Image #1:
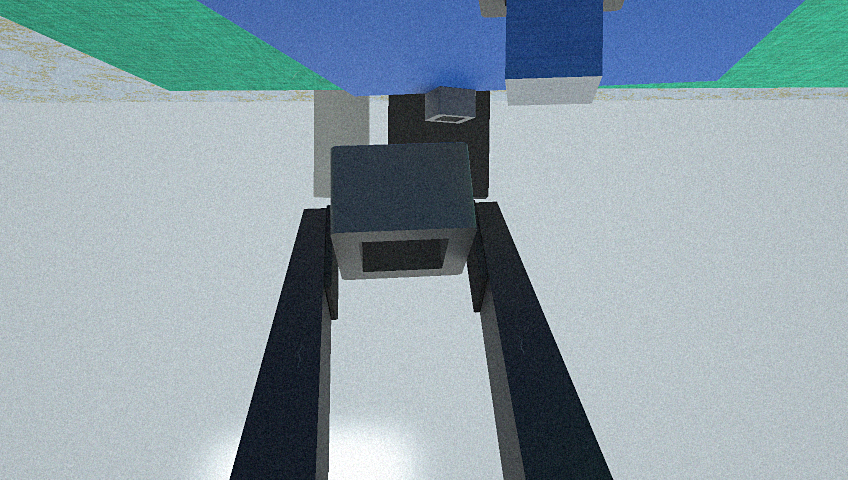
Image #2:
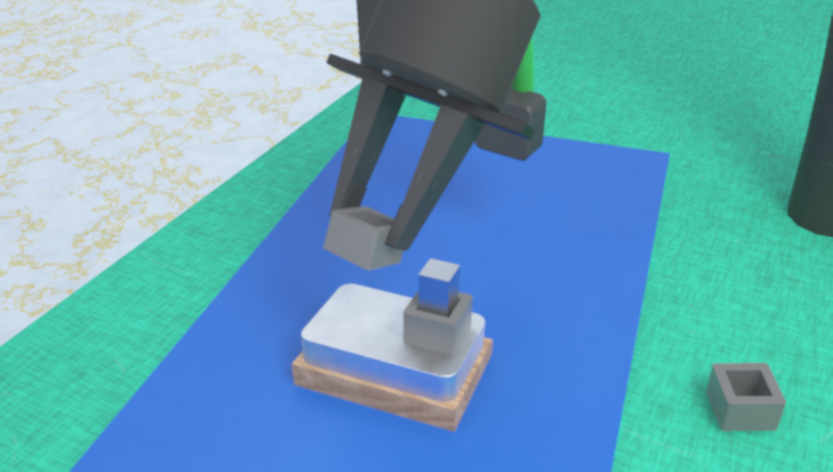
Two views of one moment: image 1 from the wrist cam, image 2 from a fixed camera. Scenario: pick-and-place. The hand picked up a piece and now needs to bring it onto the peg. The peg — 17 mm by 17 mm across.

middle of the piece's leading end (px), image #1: (398,176)
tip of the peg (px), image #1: (551,92)
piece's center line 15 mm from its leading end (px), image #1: (402,234)
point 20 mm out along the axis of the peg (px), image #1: (549,194)
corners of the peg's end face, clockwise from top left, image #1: (505,79), (602,76), (591,103), (508,105)
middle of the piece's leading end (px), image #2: (362,255)
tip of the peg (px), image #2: (439,269)
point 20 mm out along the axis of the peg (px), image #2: (440,237)
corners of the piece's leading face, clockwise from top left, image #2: (321,248), (356,241), (401,263), (367,271)
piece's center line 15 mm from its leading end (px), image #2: (369,228)
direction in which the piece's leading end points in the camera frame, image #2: [-0.26, 0.92, 0.28]
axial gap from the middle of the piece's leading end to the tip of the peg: 12.9 mm
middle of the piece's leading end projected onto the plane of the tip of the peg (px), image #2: (362,276)
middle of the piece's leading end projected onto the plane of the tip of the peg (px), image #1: (400,123)
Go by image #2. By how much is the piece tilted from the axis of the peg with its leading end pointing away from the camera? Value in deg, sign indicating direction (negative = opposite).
-14
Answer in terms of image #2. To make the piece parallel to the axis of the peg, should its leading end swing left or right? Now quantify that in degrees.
right, 15°
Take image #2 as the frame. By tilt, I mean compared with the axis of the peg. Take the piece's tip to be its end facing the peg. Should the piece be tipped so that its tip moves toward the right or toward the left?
Its tip should move toward the right.
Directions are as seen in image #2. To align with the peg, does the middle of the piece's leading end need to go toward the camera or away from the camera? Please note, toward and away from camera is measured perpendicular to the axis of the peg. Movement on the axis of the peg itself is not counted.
away
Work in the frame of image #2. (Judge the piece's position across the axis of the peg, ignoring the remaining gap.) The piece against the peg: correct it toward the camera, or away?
away
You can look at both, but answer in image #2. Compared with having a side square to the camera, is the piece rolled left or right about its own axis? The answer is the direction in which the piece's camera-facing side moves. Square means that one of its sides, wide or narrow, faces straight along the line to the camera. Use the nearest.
left
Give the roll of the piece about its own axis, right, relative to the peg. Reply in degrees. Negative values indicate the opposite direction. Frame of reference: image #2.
-13
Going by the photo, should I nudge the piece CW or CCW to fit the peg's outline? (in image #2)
Nudge it 13° CCW.
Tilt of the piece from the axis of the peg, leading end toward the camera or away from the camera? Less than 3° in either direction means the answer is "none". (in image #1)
away
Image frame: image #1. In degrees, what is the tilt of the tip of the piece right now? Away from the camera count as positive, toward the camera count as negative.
+19°
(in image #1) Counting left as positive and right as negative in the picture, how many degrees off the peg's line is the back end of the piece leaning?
-6°
